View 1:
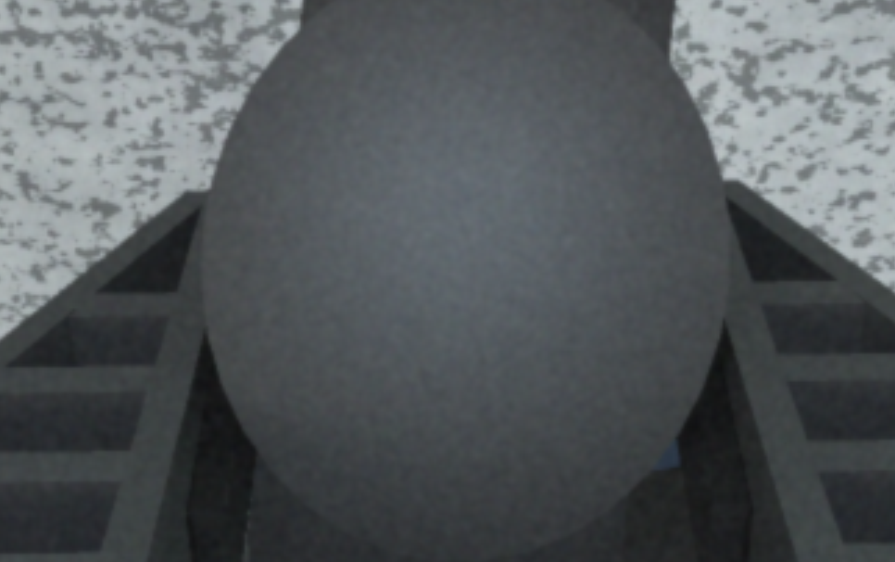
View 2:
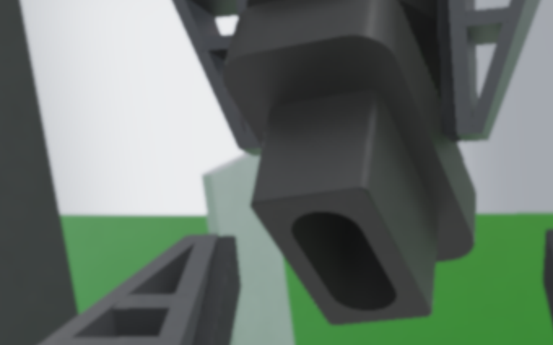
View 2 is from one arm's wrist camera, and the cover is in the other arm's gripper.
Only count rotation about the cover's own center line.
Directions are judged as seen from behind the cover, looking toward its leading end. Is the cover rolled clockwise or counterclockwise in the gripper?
clockwise
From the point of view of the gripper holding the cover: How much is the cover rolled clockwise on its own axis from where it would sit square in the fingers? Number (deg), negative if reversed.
7.0
